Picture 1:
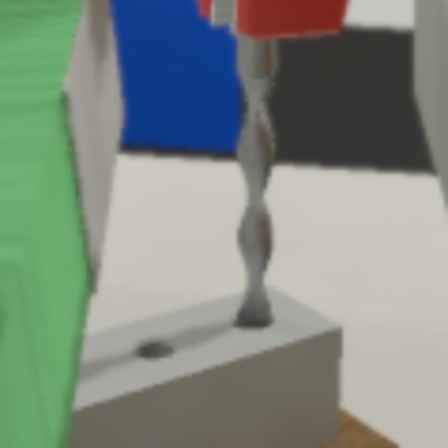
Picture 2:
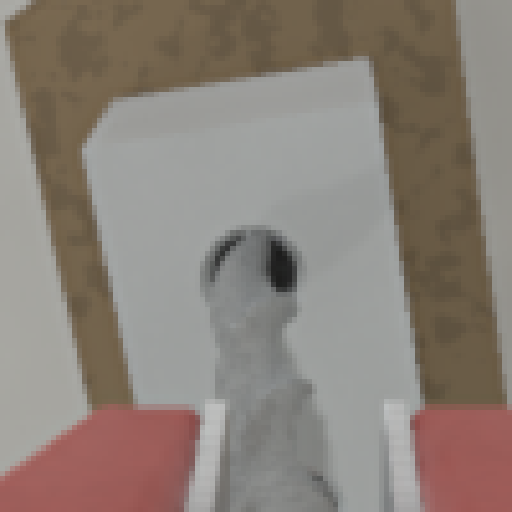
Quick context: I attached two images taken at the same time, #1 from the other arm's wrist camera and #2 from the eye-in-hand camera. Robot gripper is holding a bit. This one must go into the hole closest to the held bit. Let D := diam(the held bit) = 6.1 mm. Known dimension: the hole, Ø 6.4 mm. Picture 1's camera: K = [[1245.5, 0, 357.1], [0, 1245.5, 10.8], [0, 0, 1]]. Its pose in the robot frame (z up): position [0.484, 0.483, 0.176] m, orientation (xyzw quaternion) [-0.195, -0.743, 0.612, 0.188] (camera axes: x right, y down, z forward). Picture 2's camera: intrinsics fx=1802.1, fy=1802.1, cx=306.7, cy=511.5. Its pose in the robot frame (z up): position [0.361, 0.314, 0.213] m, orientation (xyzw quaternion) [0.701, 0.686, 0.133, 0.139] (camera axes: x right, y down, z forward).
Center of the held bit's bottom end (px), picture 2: (249, 270)
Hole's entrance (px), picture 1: (250, 319)
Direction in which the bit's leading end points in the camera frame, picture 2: [-0.07, -0.43, 0.90]
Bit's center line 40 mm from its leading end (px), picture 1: (256, 91)

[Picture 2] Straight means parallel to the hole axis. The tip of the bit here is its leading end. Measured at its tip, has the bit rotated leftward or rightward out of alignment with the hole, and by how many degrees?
Leftward, 4°

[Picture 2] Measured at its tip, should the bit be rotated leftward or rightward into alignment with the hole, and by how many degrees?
Rightward, 4°
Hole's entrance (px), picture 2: (253, 280)
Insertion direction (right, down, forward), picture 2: [0.00, -0.38, 0.93]
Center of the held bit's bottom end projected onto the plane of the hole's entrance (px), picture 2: (249, 269)

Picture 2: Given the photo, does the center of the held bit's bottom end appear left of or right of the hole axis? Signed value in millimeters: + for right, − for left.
-0.3
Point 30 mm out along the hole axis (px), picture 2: (236, 416)
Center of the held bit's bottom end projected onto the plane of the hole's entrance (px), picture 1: (254, 318)

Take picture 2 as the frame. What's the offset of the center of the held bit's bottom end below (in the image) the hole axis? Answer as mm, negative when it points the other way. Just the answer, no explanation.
-0.8

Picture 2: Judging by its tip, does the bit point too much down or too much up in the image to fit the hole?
up

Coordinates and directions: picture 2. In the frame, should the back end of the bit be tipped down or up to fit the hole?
up
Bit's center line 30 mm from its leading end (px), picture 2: (269, 430)
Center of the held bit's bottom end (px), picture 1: (254, 316)
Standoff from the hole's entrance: 0.3 mm

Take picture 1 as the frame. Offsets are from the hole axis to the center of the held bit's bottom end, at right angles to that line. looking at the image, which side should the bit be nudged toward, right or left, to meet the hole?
left

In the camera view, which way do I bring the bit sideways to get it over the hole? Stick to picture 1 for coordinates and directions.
To the left

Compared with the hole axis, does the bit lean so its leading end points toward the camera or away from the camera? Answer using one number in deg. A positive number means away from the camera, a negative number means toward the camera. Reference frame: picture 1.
5

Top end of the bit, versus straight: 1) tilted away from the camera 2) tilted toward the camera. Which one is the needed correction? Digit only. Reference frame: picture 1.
1
